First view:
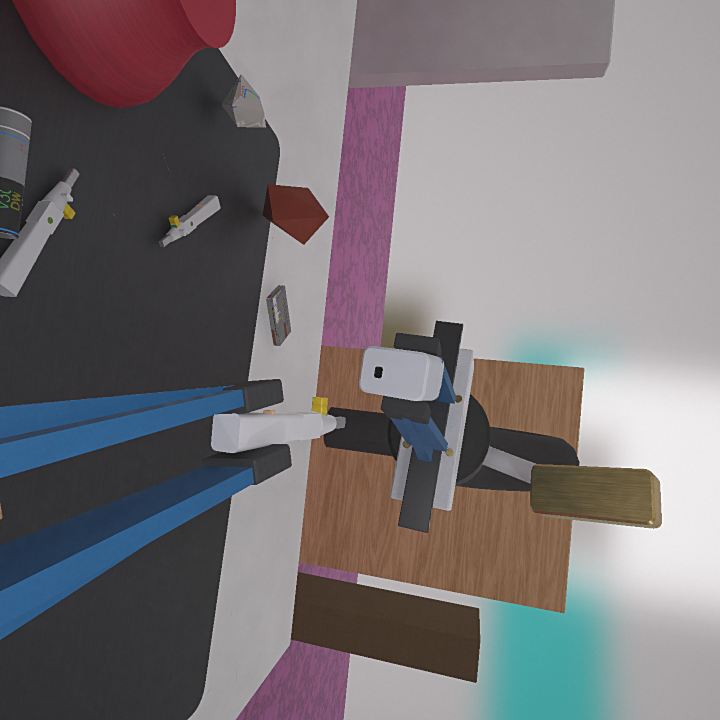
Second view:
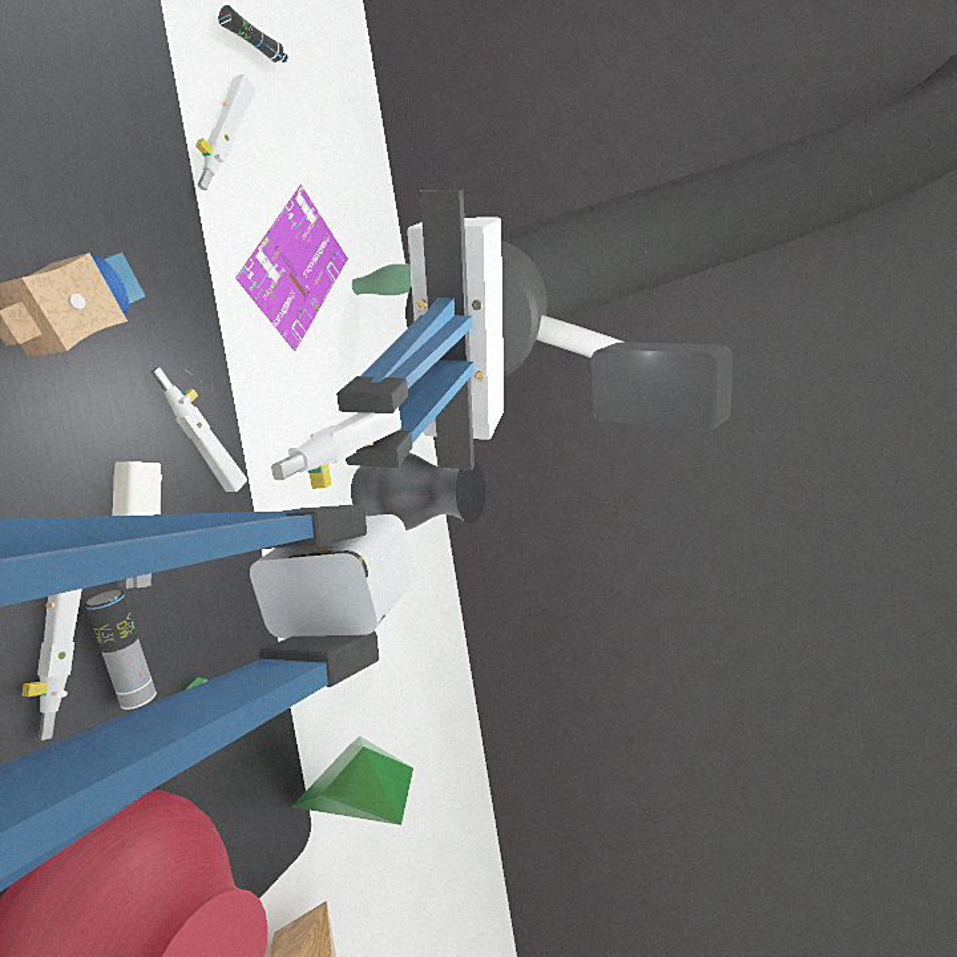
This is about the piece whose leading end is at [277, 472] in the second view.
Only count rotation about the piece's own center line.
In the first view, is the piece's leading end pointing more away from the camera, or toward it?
Away

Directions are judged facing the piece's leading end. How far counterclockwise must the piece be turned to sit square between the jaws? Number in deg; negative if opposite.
-7
